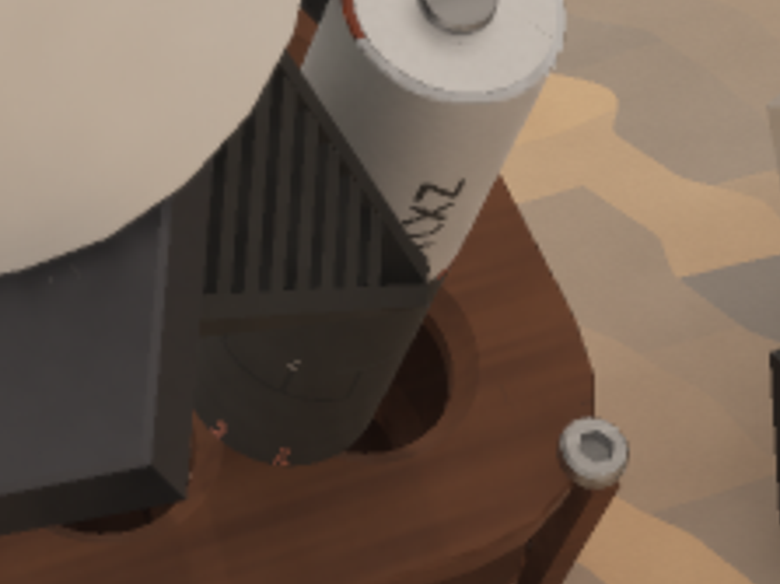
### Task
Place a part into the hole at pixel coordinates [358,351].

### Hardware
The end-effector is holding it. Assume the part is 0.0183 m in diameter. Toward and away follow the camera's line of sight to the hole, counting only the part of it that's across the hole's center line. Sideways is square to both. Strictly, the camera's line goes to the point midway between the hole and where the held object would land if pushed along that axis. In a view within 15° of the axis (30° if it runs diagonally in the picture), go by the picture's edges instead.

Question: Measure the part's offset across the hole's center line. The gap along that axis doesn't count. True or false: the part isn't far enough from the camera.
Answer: True
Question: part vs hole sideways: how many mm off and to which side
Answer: 5.6 mm, left
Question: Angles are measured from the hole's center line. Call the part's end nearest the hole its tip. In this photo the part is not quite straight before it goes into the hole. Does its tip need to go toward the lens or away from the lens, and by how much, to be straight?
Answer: Toward the lens, 2°
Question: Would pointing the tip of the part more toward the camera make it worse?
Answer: No
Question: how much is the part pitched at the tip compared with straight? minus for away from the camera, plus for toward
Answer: -2°
